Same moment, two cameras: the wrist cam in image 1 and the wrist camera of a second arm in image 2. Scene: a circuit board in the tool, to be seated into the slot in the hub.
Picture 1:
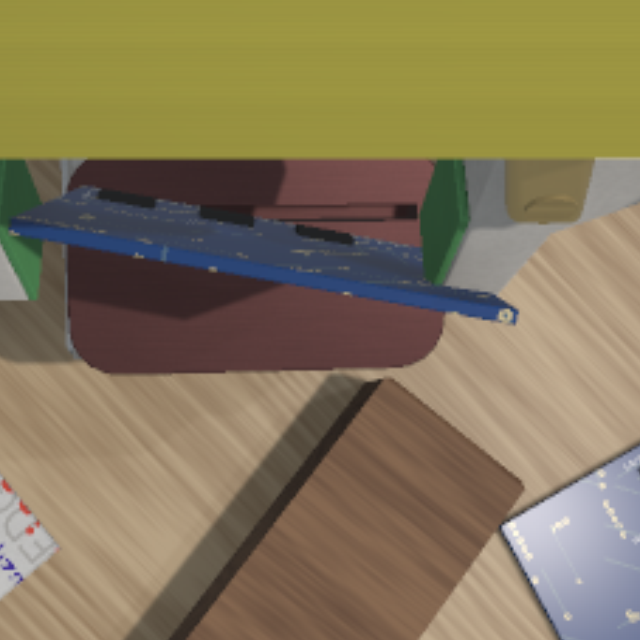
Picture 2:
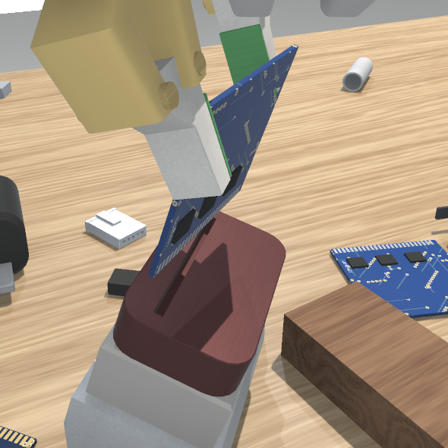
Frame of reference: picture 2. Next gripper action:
Swing the circuit board's rear end 5 deg to the far side, pivoting on its leading end. Turn it 11 deg counterclockwise, as seen from its rear end. Move the circuit board 0.0030 m to the far side. Then slide it straight in.
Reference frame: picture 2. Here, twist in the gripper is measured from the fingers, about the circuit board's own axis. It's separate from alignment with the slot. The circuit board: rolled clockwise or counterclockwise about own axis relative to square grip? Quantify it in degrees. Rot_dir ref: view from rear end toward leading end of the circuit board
Clockwise, 11 deg
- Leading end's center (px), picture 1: (252, 221)
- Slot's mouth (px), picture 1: (261, 213)
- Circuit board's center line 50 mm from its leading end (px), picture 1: (266, 270)
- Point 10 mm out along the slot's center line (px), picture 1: (268, 219)
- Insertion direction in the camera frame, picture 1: [-0.10, -0.16, 0.98]
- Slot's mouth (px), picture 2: (188, 259)
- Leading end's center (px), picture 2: (199, 228)
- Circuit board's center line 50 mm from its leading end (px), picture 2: (255, 77)
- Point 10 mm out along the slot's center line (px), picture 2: (198, 234)
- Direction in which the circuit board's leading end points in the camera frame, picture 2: [-0.26, 0.77, 0.58]
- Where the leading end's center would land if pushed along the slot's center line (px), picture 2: (185, 264)
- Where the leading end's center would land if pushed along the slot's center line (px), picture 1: (243, 213)
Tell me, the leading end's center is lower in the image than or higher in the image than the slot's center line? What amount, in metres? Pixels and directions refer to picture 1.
Higher, 0.0001 m
